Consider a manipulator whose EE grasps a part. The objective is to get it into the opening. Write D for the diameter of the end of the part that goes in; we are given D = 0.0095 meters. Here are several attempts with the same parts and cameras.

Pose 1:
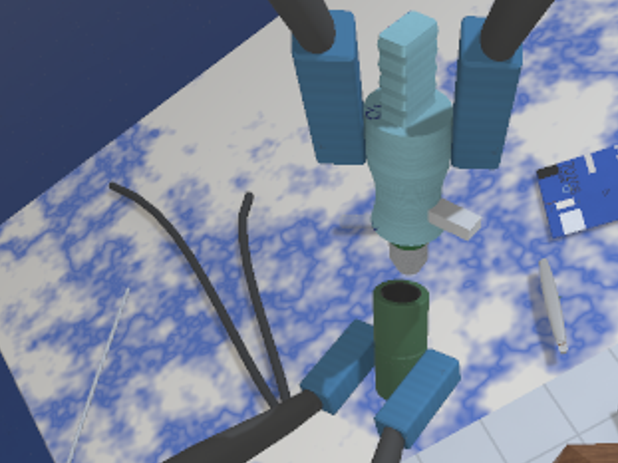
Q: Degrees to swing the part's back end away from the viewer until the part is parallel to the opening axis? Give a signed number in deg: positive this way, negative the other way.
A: +15
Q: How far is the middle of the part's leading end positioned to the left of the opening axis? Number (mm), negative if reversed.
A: -2
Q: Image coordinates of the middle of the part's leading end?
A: [408, 265]

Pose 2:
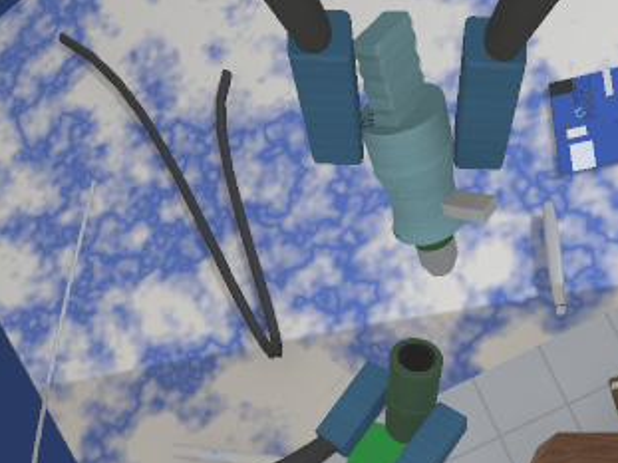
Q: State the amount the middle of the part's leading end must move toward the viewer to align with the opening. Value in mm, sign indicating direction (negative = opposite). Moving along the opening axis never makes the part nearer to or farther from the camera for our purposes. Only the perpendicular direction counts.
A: +10
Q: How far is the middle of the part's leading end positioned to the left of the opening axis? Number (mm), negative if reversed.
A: -3
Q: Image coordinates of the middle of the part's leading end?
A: [441, 267]
